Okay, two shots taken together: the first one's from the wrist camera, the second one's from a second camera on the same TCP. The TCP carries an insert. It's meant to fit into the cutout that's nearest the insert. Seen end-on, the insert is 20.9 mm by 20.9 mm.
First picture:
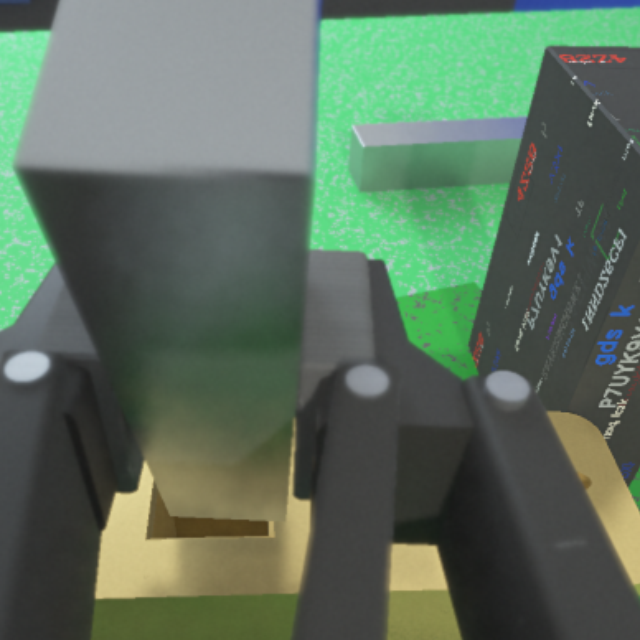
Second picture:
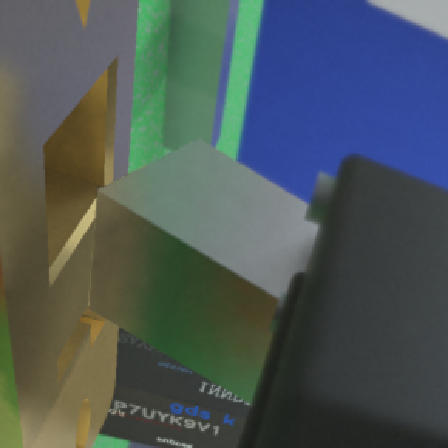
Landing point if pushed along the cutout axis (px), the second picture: [80, 200]
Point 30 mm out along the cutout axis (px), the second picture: [296, 243]
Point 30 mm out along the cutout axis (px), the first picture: [203, 376]

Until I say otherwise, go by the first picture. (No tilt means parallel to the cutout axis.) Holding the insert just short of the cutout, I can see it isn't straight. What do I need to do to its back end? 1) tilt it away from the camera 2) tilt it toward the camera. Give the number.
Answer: 1

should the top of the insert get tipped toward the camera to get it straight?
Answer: no
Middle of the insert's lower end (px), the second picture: [141, 220]
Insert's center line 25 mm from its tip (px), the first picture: [225, 410]

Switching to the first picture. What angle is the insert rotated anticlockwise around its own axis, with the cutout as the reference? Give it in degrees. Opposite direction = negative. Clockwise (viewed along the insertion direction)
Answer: -4.0

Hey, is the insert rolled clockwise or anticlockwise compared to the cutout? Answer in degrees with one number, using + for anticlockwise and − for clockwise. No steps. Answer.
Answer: -4.0
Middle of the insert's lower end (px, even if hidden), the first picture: [232, 465]
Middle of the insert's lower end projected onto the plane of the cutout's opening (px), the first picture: [234, 492]
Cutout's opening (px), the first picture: [212, 487]

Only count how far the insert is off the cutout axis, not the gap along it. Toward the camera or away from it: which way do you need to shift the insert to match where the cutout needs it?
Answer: Away

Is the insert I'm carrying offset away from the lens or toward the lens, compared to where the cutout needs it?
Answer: It's offset toward the lens.
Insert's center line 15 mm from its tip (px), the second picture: [231, 274]
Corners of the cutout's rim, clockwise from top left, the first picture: [162, 446], [267, 444], [268, 532], [151, 535]
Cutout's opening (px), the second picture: [84, 171]

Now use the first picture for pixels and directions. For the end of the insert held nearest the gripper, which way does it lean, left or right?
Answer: left
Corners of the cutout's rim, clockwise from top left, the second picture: [115, 64], [110, 188], [52, 277], [47, 148]
